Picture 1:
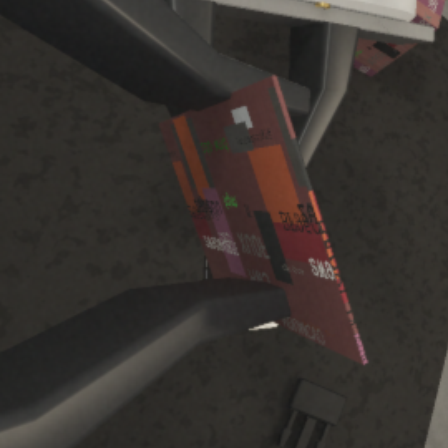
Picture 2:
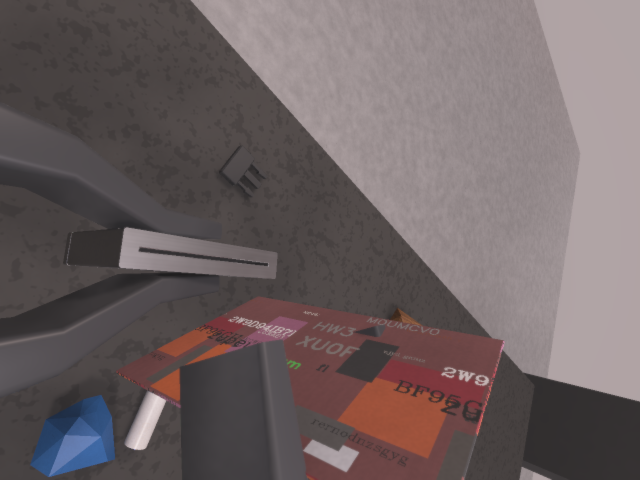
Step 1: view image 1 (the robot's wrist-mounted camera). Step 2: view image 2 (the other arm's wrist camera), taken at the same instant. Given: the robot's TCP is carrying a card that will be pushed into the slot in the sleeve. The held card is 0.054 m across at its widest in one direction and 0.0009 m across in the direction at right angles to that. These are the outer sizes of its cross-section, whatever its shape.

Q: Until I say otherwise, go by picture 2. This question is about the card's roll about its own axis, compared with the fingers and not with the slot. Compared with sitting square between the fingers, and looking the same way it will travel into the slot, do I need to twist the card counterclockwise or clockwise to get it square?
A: clockwise
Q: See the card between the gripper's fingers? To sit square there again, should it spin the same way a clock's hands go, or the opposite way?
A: It should spin the same way as a clock's hands, by 22.0°.
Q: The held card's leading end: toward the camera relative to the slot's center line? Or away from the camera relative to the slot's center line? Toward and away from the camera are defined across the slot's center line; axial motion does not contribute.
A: Toward
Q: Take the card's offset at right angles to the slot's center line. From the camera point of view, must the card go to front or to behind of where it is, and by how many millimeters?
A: To behind, 2.5 mm
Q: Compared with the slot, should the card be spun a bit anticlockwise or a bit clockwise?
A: clockwise
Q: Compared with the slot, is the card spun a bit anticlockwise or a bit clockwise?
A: anticlockwise
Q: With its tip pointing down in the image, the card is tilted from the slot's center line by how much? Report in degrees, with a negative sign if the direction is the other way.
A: -3.1
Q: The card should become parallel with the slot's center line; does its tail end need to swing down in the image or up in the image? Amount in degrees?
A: Up, 3.1 degrees
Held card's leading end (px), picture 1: (191, 212)
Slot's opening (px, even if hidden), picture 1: (267, 225)
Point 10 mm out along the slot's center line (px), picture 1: (280, 227)
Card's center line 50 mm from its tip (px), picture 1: (250, 218)
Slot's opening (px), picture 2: (215, 258)
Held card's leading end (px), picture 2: (200, 327)
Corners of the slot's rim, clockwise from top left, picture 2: (143, 247), (266, 263), (266, 266), (142, 251)
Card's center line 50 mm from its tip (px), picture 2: (324, 364)
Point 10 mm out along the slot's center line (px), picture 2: (235, 258)
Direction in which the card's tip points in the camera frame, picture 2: [-0.81, -0.02, 0.58]
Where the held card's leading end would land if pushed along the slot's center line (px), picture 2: (198, 327)
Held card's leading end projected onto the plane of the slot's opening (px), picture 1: (190, 212)
